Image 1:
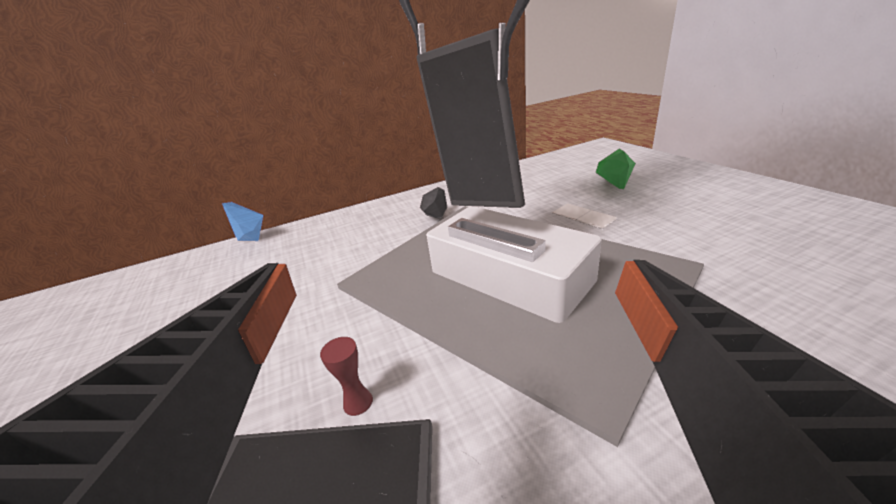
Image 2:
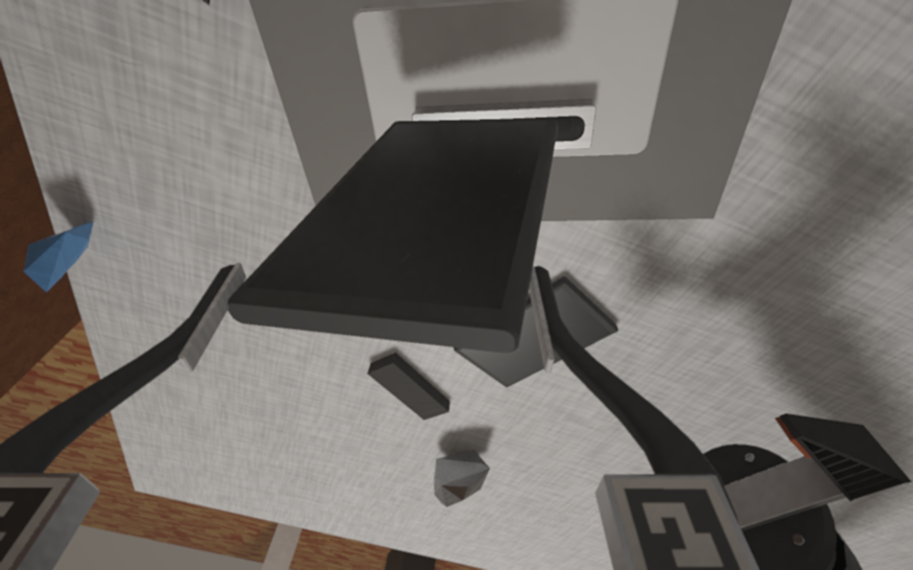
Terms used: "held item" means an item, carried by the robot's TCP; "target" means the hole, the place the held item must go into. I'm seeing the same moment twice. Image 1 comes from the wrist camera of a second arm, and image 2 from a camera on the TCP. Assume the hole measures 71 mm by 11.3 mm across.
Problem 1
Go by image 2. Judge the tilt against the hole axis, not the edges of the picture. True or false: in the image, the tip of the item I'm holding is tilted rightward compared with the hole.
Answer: True
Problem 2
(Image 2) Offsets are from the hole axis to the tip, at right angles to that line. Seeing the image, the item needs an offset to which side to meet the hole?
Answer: The right
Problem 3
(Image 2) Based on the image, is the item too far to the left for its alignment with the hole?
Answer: Yes
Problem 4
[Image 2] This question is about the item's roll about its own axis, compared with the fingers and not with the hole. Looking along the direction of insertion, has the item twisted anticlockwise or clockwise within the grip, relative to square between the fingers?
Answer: anticlockwise
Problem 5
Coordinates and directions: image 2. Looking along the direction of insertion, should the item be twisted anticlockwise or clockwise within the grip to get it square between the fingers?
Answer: clockwise
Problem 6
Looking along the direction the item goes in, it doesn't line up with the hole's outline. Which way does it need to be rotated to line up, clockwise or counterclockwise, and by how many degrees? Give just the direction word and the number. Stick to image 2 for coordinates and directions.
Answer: clockwise 2
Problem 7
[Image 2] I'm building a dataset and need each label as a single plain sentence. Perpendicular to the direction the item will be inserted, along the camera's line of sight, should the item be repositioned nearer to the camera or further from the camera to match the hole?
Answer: It should be repositioned further from the camera.
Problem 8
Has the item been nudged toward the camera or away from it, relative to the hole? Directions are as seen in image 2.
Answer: Toward it
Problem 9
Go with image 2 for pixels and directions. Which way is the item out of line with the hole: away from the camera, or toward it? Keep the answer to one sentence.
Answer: It is out of line toward the camera.
